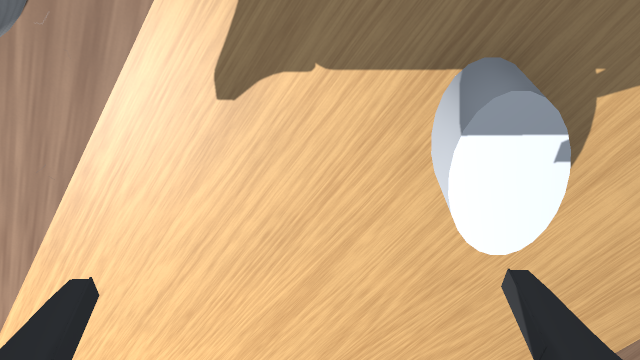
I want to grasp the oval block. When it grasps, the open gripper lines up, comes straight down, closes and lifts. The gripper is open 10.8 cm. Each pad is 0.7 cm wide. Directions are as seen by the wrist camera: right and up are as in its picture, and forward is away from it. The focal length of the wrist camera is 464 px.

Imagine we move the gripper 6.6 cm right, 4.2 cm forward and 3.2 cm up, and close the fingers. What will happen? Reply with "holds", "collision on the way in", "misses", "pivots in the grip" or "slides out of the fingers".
holds

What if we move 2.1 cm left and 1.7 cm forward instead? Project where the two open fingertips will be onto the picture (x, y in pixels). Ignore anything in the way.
[52, 272] and [412, 265]

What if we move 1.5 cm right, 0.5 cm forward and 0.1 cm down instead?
[161, 284] and [550, 276]

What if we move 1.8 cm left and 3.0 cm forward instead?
[84, 265] and [413, 258]

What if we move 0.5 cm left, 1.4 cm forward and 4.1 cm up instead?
[103, 135] and [470, 132]
